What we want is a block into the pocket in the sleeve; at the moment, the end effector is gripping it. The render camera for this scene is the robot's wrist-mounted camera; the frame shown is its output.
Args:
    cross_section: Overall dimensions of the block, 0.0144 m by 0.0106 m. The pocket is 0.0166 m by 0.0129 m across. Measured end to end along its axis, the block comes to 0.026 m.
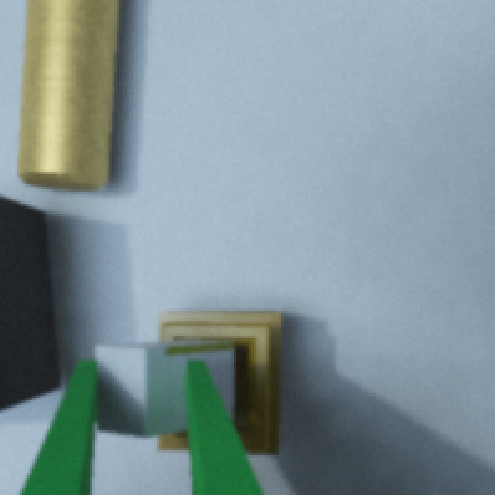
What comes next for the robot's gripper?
Tilt the block's tail end 28.9° right, pivoting on its tip. Shift the block 0.0020 m toward the bottom of the picture. Then guide it straight in.
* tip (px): x=210, y=378
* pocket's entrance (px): x=213, y=387
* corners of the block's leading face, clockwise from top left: x=187, y=339, x=234, y=341, x=234, y=419, x=186, y=414
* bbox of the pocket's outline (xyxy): [179, 343, 248, 432]
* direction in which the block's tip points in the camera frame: [0.63, -0.05, 0.77]
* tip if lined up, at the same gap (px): x=212, y=389
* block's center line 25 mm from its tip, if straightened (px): x=194, y=394
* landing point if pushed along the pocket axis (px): x=211, y=377
